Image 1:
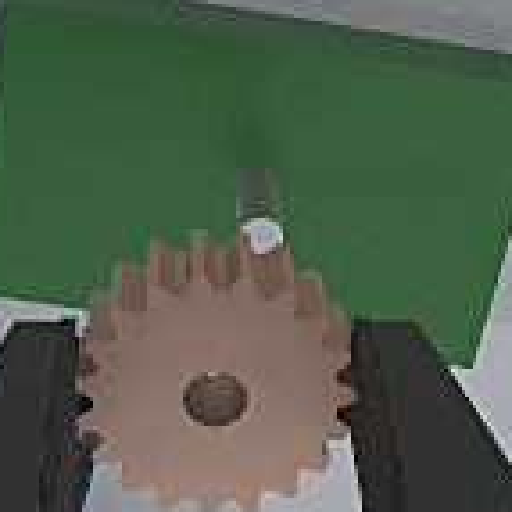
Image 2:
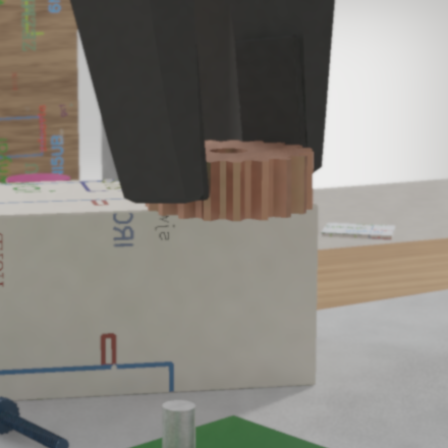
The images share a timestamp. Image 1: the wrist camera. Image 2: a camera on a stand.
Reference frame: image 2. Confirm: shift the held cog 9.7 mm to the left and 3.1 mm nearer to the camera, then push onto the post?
Yes. It's already straight, so go ahead.
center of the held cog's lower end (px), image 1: (212, 347)
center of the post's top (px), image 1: (261, 238)
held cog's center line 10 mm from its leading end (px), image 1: (215, 395)
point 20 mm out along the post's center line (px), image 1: (269, 307)
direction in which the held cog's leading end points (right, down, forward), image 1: [0.00, -0.35, 0.94]
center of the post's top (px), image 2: (178, 405)
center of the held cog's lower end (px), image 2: (228, 206)
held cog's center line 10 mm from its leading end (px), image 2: (228, 155)
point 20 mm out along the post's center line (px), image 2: (178, 307)
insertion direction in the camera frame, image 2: [0.01, 0.99, 0.16]
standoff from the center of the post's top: 39.5 mm
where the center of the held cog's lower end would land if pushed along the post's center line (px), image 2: (227, 401)
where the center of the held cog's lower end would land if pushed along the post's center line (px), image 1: (206, 201)
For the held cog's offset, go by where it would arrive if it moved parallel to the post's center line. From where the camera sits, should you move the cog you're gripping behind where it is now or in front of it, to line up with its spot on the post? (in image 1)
Behind
